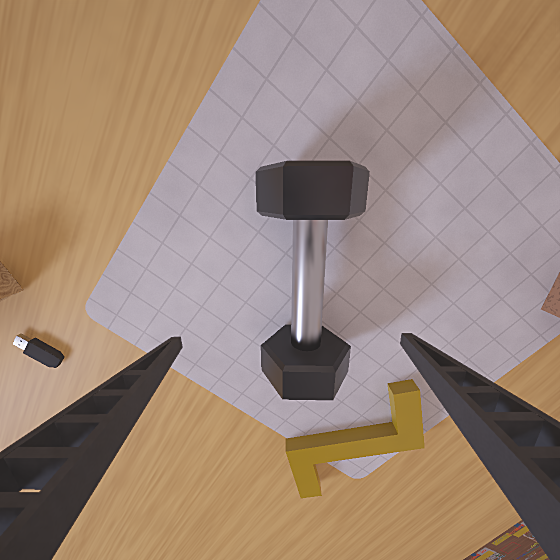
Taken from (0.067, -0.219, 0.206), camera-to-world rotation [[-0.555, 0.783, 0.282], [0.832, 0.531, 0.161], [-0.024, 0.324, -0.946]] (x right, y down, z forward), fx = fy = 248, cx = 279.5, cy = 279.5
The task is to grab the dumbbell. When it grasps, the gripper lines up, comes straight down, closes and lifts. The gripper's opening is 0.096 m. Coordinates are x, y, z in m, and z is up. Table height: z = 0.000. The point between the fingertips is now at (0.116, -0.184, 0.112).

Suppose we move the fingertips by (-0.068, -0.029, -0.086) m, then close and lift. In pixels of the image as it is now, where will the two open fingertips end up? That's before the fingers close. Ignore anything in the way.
(238, 177) and (382, 172)

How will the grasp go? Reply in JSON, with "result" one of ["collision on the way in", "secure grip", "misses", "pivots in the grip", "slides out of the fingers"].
{"result": "pivots in the grip"}

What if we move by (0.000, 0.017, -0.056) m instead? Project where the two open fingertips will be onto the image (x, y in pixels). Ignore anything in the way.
(238, 307) and (383, 304)
